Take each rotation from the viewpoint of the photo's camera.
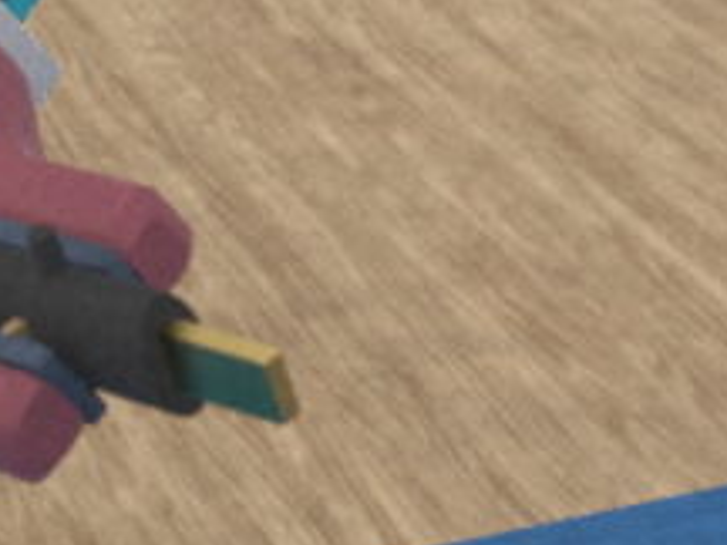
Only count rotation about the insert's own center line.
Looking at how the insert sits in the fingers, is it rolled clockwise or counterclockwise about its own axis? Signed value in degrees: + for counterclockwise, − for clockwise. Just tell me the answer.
-22

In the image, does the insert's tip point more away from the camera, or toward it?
toward

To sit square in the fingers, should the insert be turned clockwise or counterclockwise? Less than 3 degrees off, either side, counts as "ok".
counterclockwise
